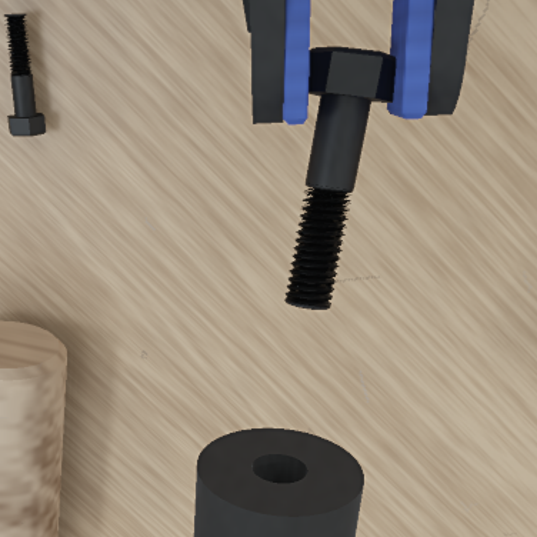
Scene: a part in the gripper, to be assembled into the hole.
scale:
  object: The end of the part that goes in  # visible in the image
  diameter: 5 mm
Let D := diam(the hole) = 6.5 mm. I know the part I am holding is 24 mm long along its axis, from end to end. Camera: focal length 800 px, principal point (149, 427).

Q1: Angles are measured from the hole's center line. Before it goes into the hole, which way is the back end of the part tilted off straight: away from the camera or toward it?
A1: The back end is tilted 9.5° away from the camera.
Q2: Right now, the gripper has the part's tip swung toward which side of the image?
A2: Left
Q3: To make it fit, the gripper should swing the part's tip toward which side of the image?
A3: Right
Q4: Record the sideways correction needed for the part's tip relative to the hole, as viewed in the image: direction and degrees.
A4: Right, 4.4°
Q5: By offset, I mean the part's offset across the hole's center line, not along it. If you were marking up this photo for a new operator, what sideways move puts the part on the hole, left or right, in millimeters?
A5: Left, 1 mm
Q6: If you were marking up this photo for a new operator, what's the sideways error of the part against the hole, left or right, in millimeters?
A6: Right, 1 mm
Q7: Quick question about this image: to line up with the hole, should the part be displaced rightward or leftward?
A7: It should be displaced leftward.
